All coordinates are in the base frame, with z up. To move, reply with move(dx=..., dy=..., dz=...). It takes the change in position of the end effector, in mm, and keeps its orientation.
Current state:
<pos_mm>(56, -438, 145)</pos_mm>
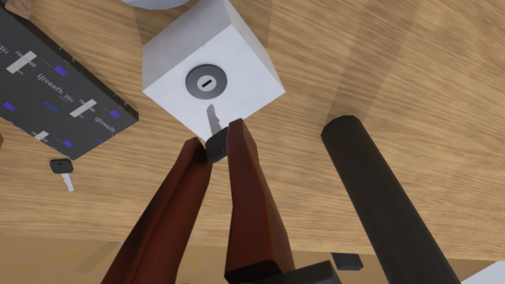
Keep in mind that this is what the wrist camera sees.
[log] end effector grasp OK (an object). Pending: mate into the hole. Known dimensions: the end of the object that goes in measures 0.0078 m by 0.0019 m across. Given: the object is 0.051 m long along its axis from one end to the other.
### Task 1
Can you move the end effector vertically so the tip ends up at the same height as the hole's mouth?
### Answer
move(dx=0, dy=0, dz=-25)
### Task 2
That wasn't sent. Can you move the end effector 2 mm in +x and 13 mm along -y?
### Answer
move(dx=2, dy=-13, dz=0)
